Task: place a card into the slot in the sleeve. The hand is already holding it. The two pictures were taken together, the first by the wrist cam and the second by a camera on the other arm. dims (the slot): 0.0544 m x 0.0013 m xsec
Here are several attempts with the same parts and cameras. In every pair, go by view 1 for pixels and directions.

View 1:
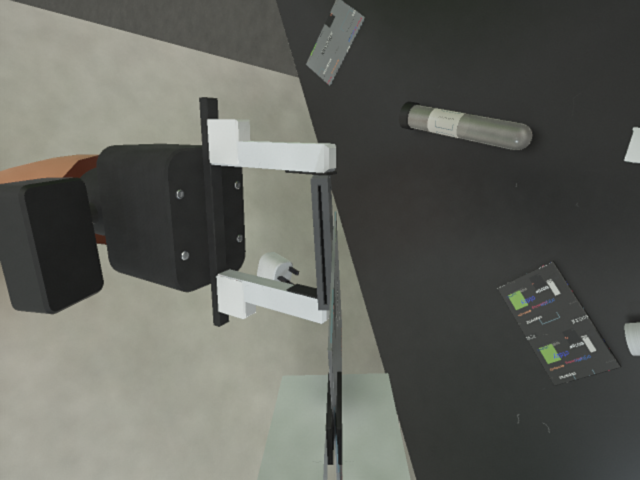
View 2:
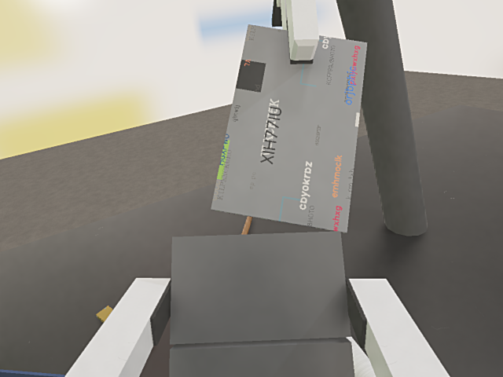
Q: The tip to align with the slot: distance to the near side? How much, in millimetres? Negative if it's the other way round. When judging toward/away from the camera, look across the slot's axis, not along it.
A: 8.1
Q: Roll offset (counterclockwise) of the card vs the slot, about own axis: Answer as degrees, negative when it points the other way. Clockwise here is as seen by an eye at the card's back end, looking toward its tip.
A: 0
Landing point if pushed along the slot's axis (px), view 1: (338, 265)
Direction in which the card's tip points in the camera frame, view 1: [0.05, -0.42, 0.91]
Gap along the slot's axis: 5.6 mm

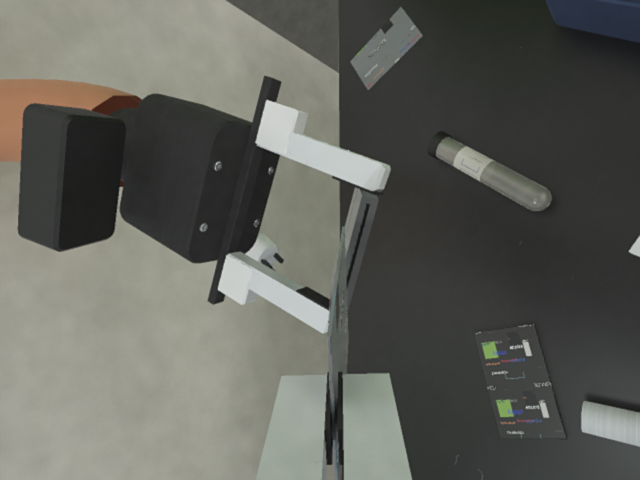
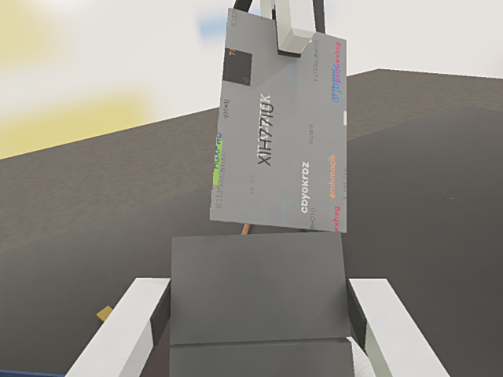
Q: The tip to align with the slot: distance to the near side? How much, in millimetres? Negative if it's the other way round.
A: 8.8
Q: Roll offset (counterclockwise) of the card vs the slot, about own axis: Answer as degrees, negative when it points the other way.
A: 16
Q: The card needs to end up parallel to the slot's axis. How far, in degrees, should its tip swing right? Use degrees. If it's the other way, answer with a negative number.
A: -3
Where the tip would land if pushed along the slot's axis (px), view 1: (345, 282)
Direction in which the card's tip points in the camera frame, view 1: [0.09, -0.32, 0.94]
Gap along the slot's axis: 2.5 mm

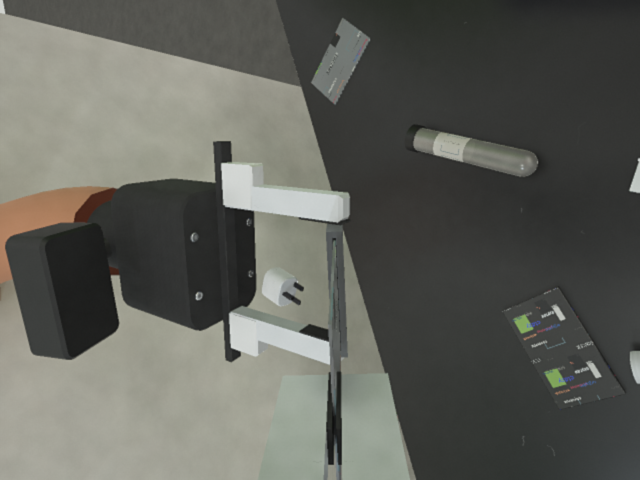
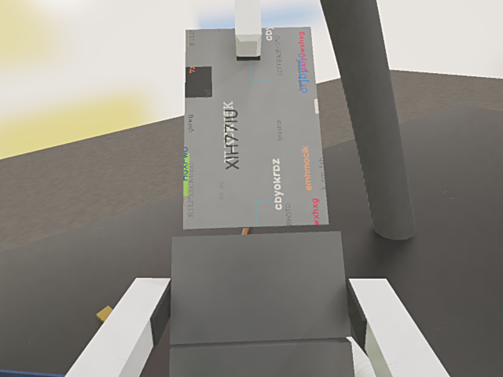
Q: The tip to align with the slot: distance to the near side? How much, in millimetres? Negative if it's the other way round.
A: 0.0
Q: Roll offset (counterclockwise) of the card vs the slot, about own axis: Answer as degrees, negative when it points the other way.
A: 0
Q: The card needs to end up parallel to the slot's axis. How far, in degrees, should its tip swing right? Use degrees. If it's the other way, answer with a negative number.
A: 0
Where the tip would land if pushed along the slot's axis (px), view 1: (337, 296)
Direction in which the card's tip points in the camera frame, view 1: [0.05, -0.23, 0.97]
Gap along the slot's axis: 2.9 mm

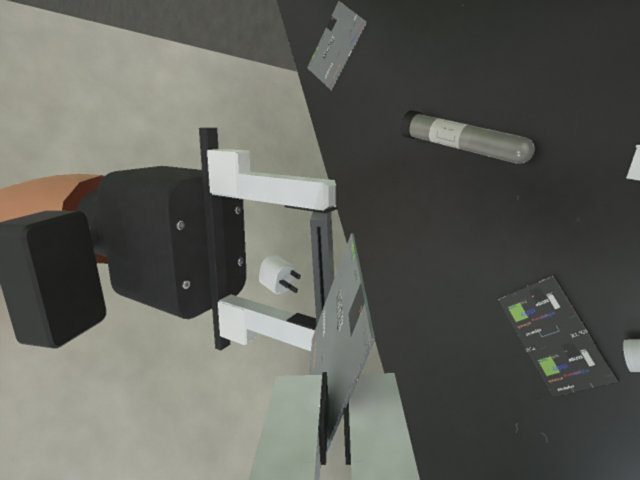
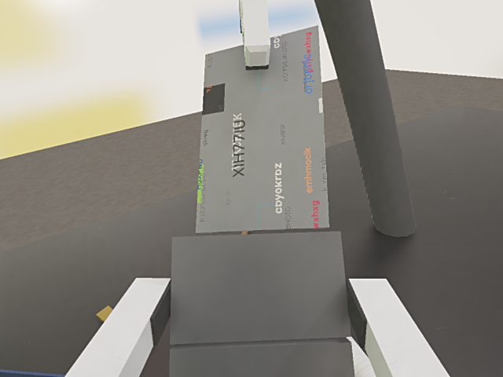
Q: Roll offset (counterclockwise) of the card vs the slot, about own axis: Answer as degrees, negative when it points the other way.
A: -22
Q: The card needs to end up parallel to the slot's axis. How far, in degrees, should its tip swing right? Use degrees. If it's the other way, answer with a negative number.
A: 2
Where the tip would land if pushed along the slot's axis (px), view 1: (331, 286)
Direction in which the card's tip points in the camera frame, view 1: [0.02, -0.30, 0.95]
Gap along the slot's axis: 2.0 mm

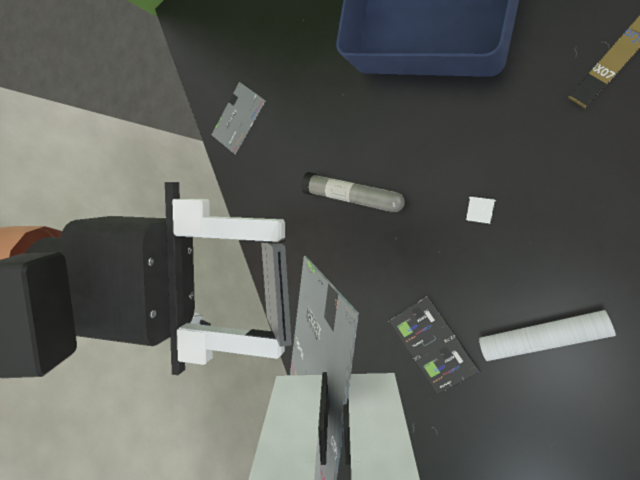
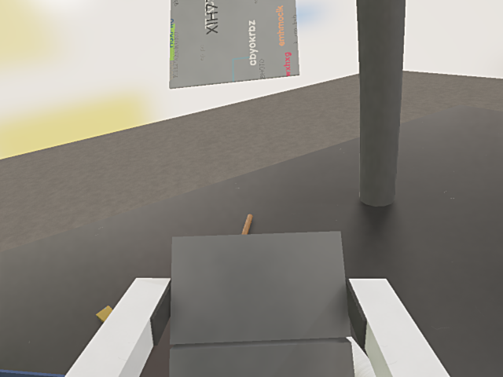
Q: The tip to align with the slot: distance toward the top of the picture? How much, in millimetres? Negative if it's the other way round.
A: -7.2
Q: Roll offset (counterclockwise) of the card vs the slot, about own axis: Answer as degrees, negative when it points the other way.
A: -10
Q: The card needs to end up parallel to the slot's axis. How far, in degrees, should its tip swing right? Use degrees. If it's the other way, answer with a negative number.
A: -4
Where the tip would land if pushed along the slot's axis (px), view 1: (277, 285)
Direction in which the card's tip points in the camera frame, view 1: [-0.18, -0.12, 0.98]
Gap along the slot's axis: 61.7 mm

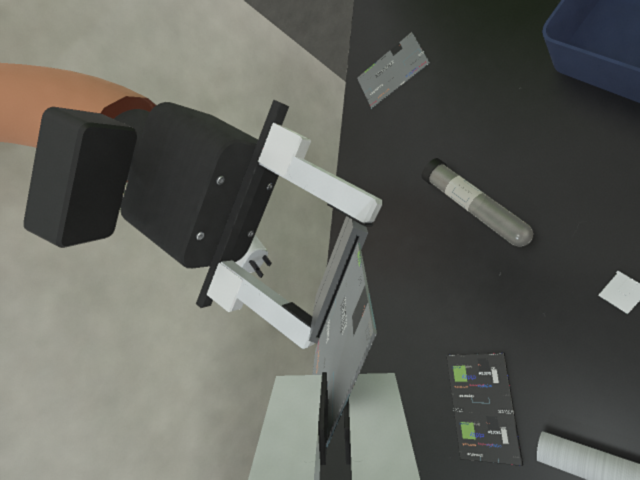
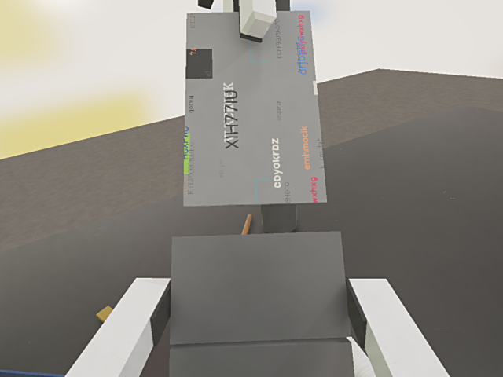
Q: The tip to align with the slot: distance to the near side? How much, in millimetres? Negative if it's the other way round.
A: 0.0
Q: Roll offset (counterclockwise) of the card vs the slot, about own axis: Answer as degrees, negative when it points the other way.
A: 0
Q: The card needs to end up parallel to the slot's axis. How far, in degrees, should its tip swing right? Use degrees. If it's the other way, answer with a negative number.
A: 0
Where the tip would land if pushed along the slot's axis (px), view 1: (337, 288)
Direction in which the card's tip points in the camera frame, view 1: [0.05, -0.24, 0.97]
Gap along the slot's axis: 11.4 mm
